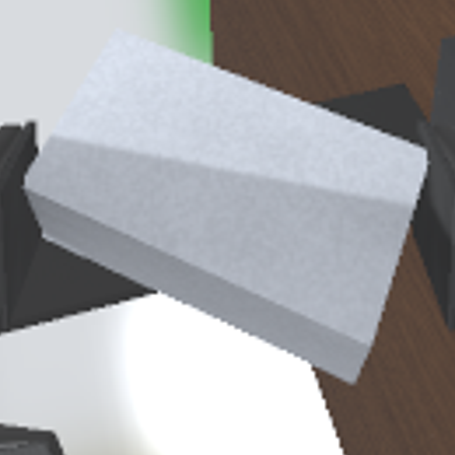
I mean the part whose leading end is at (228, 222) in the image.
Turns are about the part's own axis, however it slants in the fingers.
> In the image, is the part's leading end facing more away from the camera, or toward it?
Away

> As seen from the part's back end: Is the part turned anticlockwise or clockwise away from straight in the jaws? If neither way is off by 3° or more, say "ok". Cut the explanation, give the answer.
Clockwise
